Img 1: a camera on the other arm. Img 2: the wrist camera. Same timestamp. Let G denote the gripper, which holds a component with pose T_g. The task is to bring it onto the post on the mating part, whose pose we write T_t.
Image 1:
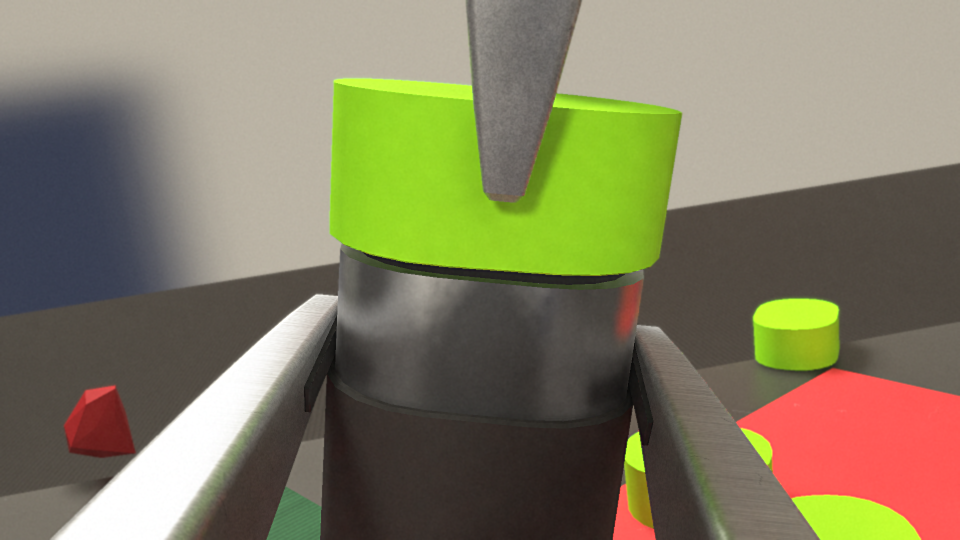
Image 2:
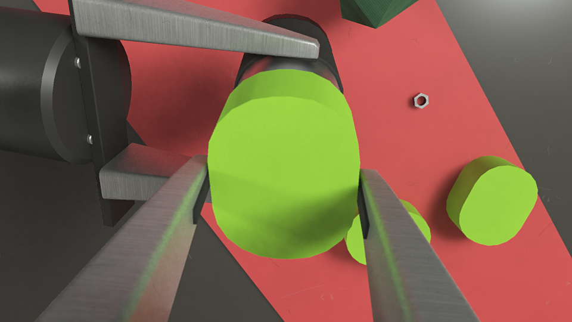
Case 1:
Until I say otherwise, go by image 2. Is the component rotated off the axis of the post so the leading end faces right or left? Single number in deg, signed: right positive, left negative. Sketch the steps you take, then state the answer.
Leading end at x=286, y=148
20 mm back along its center line: x=284, y=177
If it were straight, that would be at x=286, y=177
The difference has a component of 2.2 px left
At about 3.06 px/mm, that's 2.2 / 3.06 = 0.7 mm
Its tail end leans asin(0.7 / 20) = 2° that way, so its leading end points right
Answer: +2

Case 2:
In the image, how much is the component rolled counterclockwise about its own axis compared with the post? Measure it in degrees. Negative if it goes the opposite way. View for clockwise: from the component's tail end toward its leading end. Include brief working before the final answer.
Across its leading end, its midline runs from x=223, y=148 to x=351, y=149
Matched to the post, that would run from x=223, y=143 to x=350, y=154
So it's rolled about 5° counterclockwise
Answer: +5

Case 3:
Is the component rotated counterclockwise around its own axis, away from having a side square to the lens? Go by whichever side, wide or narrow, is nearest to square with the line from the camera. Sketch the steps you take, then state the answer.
Across its leading end, its midline runs from x=223, y=148 to x=351, y=149
Square to the camera, that would run from x=223, y=143 to x=350, y=154
So it's rolled about 5° counterclockwise
Answer: Yes

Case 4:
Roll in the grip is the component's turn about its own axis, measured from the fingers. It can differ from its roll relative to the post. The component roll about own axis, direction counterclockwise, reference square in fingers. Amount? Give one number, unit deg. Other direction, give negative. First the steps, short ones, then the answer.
Across its leading end, its midline runs from x=223, y=148 to x=351, y=149
Square in the fingers, that would run from x=223, y=143 to x=350, y=154
So it's rolled about 5° counterclockwise
Answer: +5

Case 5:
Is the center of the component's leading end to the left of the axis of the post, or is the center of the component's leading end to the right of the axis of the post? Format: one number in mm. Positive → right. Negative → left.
+0.2
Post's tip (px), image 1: x=492, y=253
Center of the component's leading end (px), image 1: x=493, y=235
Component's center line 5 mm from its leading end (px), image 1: x=496, y=209
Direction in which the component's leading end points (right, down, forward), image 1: [-0.09, 0.95, 0.29]
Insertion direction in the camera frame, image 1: [-0.09, 0.96, 0.25]
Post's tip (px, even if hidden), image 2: x=286, y=145
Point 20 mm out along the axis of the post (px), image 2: x=286, y=172
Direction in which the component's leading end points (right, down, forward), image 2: [0.05, -0.49, 0.87]
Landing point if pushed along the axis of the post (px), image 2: x=286, y=144
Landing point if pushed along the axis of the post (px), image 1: x=491, y=253

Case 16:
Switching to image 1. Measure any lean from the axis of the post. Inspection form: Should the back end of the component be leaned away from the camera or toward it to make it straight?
The back end should be leaned 2° away from the camera.

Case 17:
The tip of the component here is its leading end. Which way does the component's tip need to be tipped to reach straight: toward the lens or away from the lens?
Toward the lens, by 2°.
